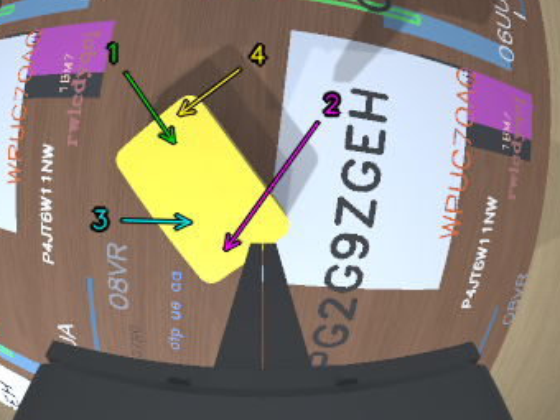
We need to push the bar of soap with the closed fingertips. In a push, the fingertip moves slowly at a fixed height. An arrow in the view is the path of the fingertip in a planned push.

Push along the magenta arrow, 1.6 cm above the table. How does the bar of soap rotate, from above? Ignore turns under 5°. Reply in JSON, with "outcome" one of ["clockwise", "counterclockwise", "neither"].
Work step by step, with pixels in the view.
The push goes from (317, 122) to (225, 249).
In the view, it goes mostly down.
The center of mass is at (203, 189).
The push's line passes right of the center of mass.
Pushing down, right of the center of mass, turns it clockwise.
Answer: {"outcome": "clockwise"}
